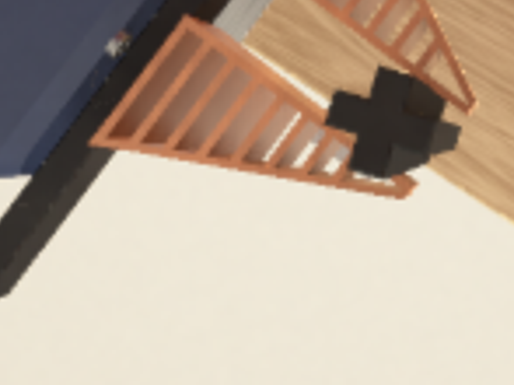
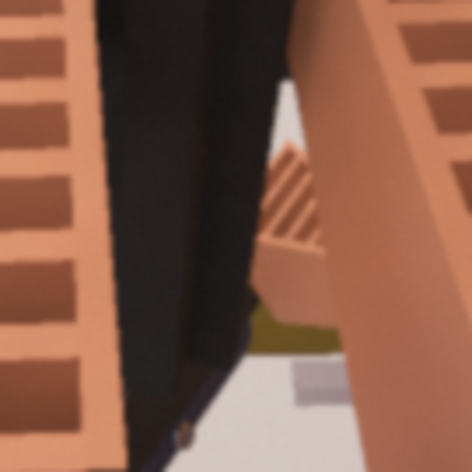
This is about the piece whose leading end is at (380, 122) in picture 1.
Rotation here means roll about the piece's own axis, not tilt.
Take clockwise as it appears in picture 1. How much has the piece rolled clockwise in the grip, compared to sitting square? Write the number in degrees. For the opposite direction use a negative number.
-20
